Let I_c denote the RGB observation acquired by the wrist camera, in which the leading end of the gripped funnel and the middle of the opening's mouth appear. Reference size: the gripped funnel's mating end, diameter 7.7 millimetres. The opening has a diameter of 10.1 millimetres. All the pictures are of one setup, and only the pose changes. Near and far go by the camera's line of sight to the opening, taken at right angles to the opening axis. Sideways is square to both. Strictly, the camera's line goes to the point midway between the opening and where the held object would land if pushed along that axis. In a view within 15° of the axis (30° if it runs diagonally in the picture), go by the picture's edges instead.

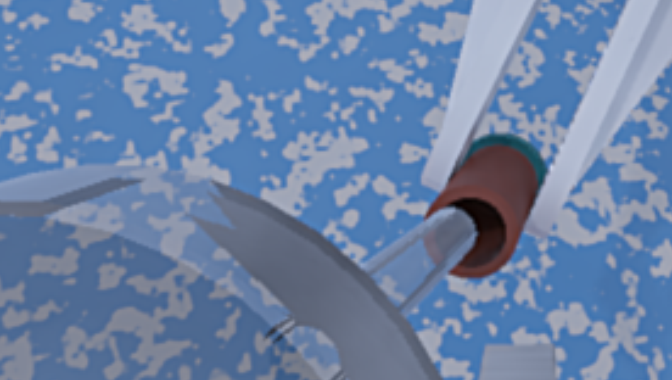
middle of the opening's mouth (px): (470, 232)

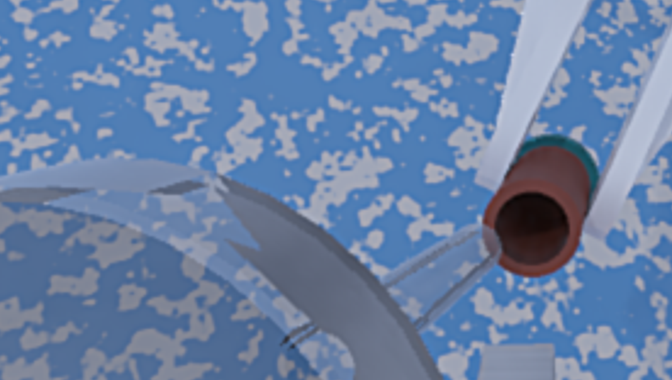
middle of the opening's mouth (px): (531, 228)

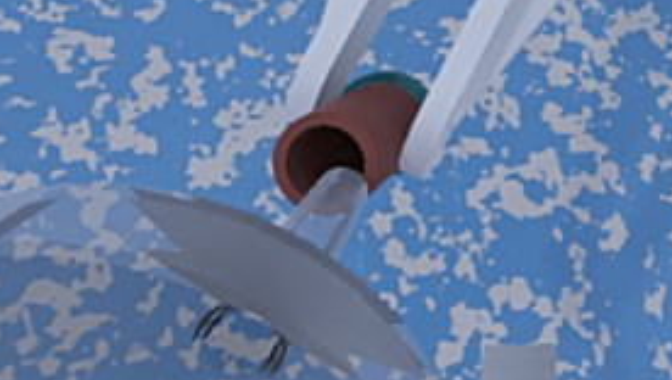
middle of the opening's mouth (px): (325, 164)
